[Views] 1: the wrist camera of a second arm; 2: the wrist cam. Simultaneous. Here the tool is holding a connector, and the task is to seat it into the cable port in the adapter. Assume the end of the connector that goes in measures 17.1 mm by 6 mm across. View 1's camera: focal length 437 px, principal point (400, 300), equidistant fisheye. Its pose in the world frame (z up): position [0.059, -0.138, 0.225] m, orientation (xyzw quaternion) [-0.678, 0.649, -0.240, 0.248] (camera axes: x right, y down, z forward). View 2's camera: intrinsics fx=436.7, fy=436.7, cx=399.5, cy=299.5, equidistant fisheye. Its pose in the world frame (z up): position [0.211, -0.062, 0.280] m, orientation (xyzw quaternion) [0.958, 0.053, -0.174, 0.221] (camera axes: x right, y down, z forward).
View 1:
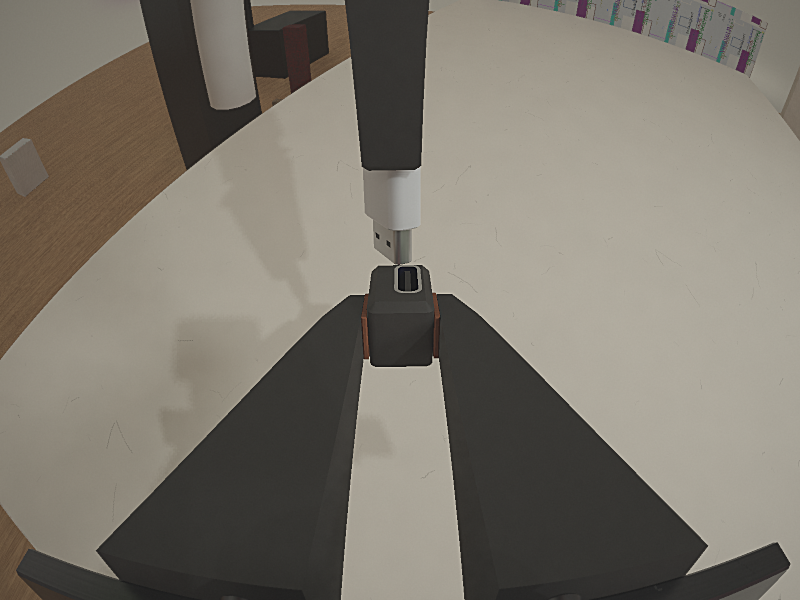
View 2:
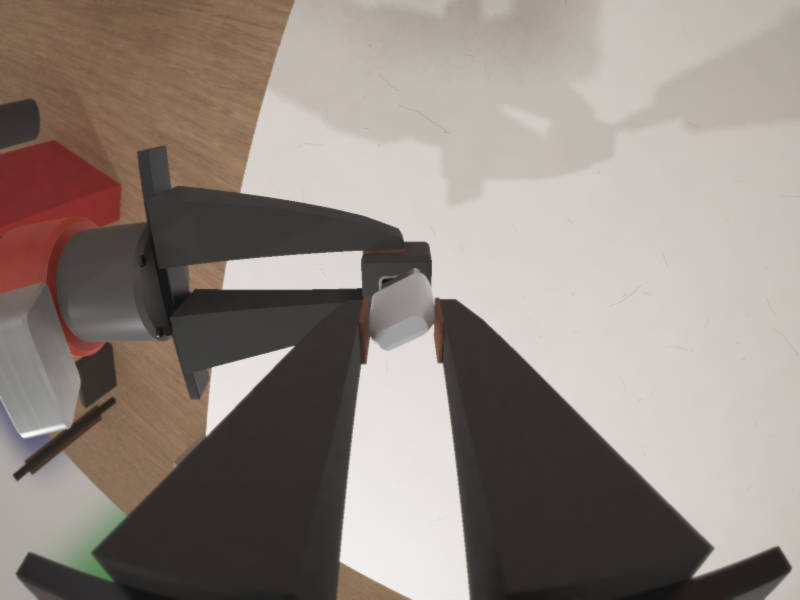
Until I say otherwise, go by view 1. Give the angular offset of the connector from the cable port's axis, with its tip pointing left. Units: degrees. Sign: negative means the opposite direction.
0
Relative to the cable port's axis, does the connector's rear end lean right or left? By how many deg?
0 degrees
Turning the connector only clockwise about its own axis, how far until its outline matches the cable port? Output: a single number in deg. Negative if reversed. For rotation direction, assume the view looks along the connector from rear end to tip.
27
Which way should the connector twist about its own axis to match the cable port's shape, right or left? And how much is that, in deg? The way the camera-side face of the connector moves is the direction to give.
Left, 27 degrees
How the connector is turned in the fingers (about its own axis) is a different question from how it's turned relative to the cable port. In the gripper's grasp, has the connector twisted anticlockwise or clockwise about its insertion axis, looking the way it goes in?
Anticlockwise
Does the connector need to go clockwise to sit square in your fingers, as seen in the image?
Yes
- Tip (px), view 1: (392, 254)
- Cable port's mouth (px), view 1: (407, 278)
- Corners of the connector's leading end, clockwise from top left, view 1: (371, 247), (388, 243), (414, 262), (396, 266)
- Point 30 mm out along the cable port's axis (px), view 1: (407, 186)
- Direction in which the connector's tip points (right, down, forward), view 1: [0.01, 0.88, 0.48]
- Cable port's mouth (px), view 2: (402, 285)
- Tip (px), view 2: (401, 282)
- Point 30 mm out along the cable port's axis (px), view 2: (401, 317)
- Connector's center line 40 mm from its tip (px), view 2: (401, 330)
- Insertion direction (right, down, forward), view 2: [0.02, -0.41, 0.91]
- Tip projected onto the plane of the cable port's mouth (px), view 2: (401, 274)
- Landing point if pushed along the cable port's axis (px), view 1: (392, 278)
